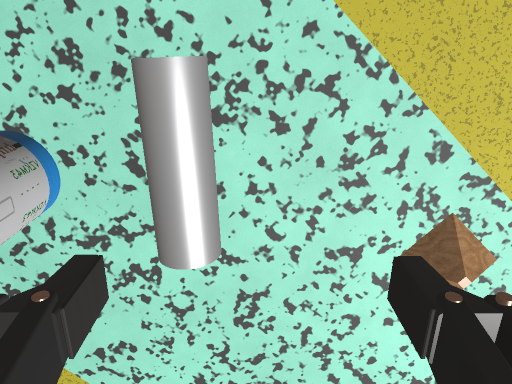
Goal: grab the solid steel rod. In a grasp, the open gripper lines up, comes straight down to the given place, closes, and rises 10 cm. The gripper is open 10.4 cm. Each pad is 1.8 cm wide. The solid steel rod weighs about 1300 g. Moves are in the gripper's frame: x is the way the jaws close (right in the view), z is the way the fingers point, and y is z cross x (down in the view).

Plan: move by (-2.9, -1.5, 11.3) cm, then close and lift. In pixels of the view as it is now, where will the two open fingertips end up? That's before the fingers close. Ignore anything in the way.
(121, 155) and (286, 157)

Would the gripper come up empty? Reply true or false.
false

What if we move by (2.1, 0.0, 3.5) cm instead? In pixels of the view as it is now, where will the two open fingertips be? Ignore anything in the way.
(180, 234) and (408, 235)

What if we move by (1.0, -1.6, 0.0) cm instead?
(129, 237) and (423, 239)

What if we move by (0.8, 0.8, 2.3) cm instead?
(146, 261) and (386, 262)

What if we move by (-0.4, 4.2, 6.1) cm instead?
(147, 281) and (334, 281)
